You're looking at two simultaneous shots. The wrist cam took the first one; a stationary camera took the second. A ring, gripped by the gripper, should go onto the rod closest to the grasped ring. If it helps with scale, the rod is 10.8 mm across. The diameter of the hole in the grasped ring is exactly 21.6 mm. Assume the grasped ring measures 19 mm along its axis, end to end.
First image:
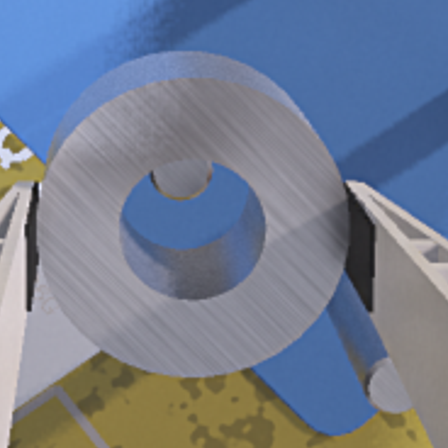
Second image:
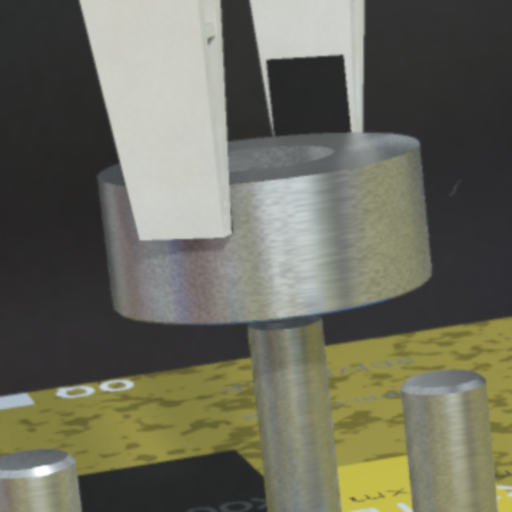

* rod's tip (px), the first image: (181, 171)
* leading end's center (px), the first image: (182, 186)
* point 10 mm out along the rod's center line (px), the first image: (185, 191)
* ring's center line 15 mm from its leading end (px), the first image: (190, 220)
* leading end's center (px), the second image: (272, 289)
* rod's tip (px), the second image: (283, 316)
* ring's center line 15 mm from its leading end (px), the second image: (261, 186)
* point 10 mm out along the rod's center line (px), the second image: (276, 248)
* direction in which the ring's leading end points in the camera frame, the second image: [0.10, 0.97, 0.20]
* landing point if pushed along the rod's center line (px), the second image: (275, 316)
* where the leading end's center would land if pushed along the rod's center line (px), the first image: (180, 178)
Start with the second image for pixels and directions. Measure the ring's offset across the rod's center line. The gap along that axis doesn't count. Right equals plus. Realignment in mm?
1.2 mm
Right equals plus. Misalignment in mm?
-1.2 mm
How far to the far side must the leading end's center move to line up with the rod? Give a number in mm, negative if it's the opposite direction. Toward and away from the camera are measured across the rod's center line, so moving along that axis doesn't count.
-0.5
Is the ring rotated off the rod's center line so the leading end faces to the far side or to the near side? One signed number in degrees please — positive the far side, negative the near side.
0
